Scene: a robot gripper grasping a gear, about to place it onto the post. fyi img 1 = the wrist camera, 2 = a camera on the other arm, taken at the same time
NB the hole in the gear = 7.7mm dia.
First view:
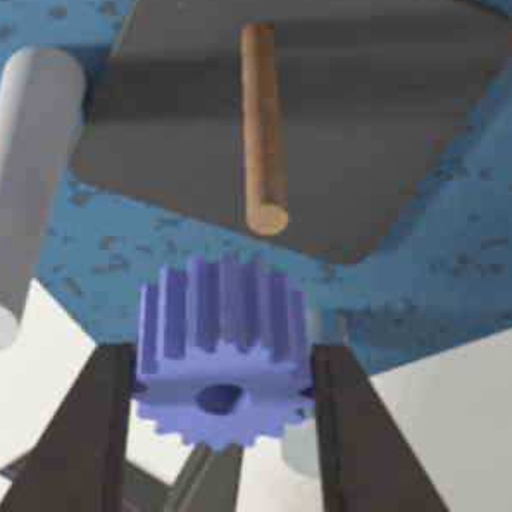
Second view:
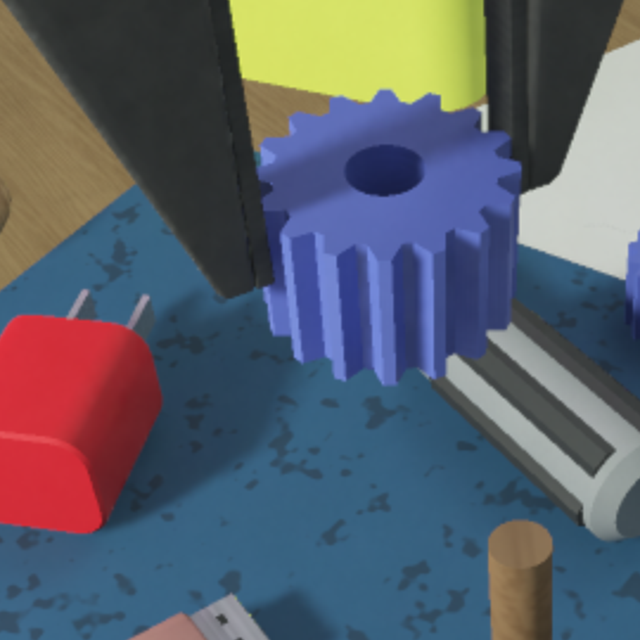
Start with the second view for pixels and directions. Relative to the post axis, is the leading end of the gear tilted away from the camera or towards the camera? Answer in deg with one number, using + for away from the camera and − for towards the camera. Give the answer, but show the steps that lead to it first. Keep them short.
If it were straight, the gear would be seen about 51° from end-on
It's seen about 48° from end-on
Its tail end leans 51 - 48 = 3° towards the camera, so its leading end points away from the camera
Answer: 3
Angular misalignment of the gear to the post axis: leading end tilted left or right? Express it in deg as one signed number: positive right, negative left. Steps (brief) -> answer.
Leading end at [390, 295]
10 mm back along its center line: [387, 218]
If it were straight, that would be at [382, 215]
The difference has a component of 4.5 px right
At about 10.32 px/mm, that's 4.5 / 10.32 = 0.4 mm
Its tail end leans asin(0.4 / 10) = 2° that way, so its leading end points left
Answer: -2
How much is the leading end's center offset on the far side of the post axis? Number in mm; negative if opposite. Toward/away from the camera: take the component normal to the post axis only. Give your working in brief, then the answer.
The second view: leading end at [390, 295], post at [520, 544]
The first view: leading end at [221, 309], post at [267, 220]
Let g be the gap along the axis, d the offset away from the second view's camera, and s the offset to the right in the second view
s ≈ -12.3 mm
In the second view it looks 25.5 mm out along the axis: 0.66 g + 0.75 d + 0.04 s = 25.5
In the first view it looks 13.1 mm out along the axis: 0.67 g - 0.65 d + 0.36 s = 13.1
Solving: g = 32.2 mm, d = 6.3 mm
Answer: 6.3
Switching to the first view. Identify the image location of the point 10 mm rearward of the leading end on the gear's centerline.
[222, 364]
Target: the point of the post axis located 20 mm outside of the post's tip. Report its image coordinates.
[272, 300]
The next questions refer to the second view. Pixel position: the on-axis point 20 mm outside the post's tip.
[517, 416]
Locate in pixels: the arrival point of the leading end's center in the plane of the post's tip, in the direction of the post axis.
[410, 510]
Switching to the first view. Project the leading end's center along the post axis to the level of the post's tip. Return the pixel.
[221, 174]
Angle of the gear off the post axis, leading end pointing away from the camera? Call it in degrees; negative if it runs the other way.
-4
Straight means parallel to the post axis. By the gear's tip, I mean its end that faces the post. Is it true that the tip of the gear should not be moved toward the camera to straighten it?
Yes
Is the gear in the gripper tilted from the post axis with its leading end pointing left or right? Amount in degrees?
1° left
